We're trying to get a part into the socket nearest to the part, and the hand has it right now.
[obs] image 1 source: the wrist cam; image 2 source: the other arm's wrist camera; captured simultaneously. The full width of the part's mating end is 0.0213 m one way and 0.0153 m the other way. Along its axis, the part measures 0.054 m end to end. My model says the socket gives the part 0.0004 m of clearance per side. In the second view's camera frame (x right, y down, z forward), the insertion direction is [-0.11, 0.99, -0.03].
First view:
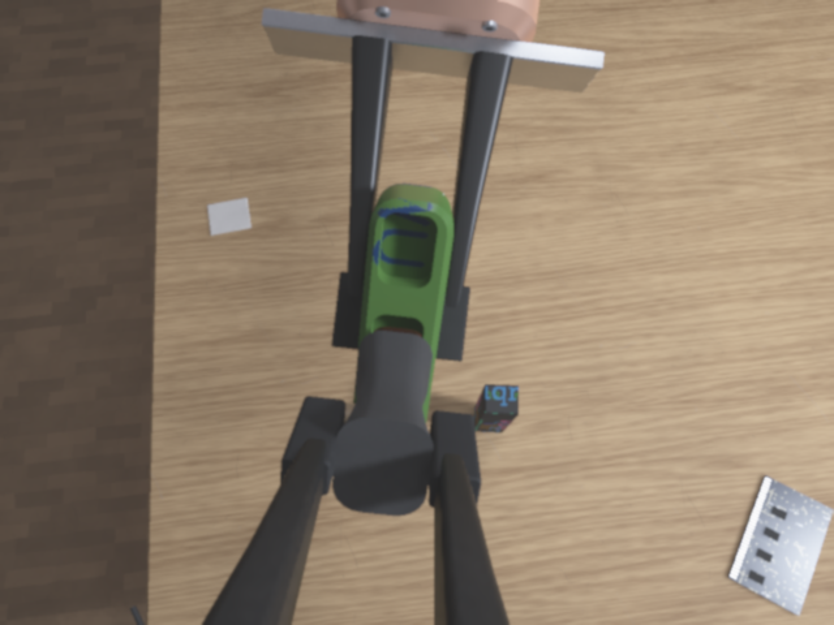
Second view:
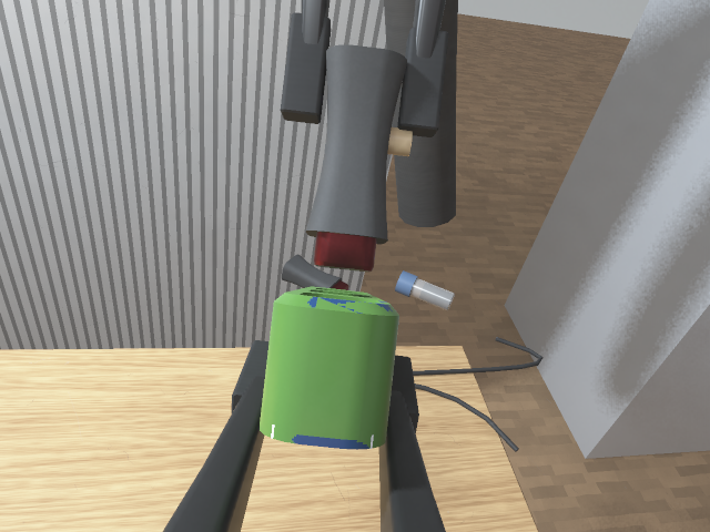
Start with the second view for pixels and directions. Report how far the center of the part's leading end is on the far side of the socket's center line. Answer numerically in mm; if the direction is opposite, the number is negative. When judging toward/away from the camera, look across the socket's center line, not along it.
0.3
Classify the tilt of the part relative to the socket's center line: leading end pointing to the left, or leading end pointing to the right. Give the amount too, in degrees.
0 deg
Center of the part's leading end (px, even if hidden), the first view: [394, 359]
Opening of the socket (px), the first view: [395, 348]
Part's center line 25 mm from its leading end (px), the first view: [389, 401]
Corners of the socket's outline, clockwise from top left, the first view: [373, 312], [426, 318], [417, 382], [366, 377]
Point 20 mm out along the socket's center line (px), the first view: [392, 379]
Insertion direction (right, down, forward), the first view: [0.02, -0.37, 0.93]
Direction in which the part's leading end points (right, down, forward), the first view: [0.02, -0.37, 0.93]
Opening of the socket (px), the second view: [340, 293]
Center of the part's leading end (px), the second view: [343, 268]
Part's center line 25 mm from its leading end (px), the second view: [353, 175]
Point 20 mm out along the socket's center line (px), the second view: [349, 218]
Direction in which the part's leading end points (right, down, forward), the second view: [-0.11, 0.99, -0.03]
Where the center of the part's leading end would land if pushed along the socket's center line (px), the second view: [340, 293]
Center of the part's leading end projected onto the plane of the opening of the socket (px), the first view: [395, 349]
